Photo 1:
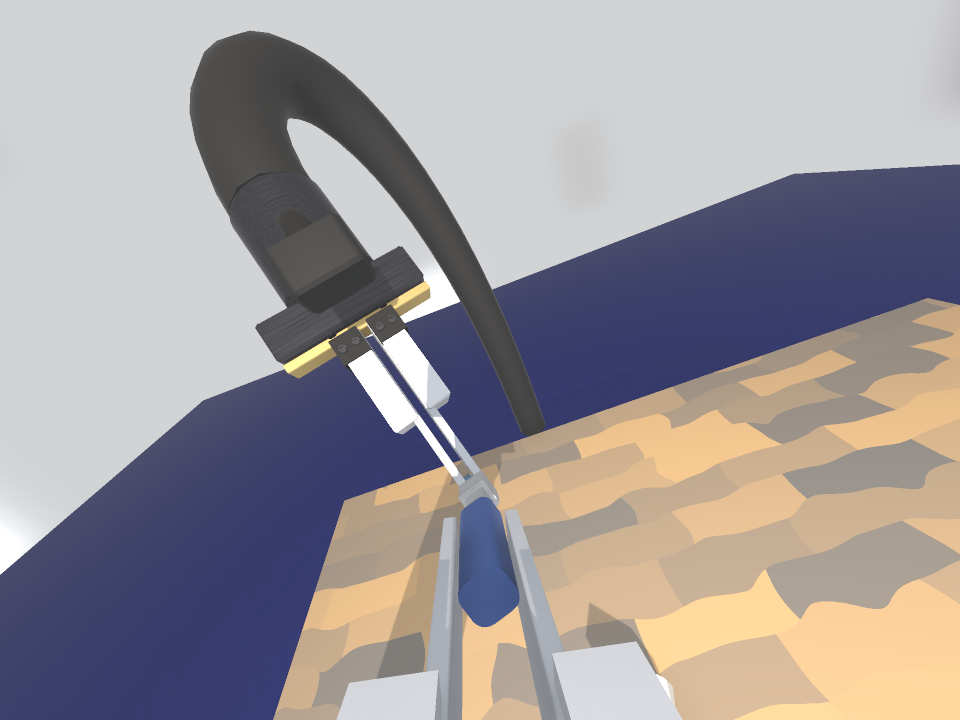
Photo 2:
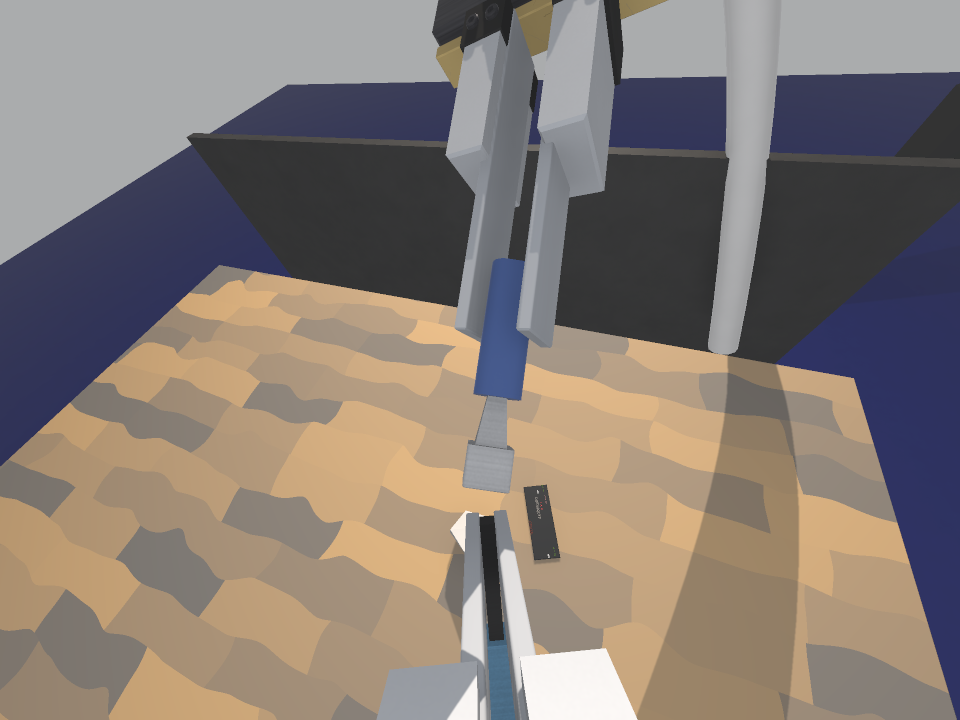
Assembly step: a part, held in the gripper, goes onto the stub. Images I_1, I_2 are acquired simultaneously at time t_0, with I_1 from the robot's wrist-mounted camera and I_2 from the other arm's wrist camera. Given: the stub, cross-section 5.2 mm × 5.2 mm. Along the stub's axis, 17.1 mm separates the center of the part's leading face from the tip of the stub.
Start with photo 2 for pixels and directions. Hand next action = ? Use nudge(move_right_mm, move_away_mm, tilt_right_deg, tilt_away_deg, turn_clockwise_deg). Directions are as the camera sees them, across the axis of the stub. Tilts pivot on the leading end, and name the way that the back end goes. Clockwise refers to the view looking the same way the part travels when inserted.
nudge(-0.2, 9.7, -13, -13, 0)
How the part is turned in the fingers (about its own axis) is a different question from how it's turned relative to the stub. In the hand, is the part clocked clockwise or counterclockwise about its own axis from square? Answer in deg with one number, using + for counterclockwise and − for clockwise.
30
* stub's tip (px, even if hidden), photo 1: (486, 501)
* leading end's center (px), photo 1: (478, 489)
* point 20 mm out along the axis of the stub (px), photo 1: (491, 506)
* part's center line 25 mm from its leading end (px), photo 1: (480, 514)
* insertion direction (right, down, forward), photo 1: [-0.10, 0.28, 0.95]
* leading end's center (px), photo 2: (484, 485)
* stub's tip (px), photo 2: (486, 520)
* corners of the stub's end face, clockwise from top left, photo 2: (479, 516), (493, 515), (494, 523), (479, 525)
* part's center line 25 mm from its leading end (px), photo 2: (495, 405)
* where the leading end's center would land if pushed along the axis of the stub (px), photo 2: (488, 537)
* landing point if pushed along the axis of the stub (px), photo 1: (475, 486)
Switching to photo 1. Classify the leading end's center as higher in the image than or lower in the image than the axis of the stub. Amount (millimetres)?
higher, 7.6 mm
